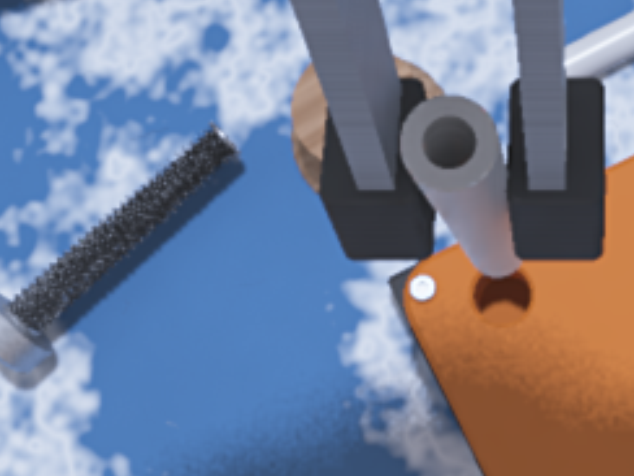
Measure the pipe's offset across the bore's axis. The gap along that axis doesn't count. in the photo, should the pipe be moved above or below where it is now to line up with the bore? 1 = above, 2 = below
2

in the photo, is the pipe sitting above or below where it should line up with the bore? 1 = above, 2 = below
1

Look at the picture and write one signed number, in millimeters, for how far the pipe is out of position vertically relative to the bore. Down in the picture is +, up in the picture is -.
-1 mm

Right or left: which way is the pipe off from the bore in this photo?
It's off to the right.

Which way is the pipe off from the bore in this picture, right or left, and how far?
Right, 3 mm

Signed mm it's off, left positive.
-3 mm
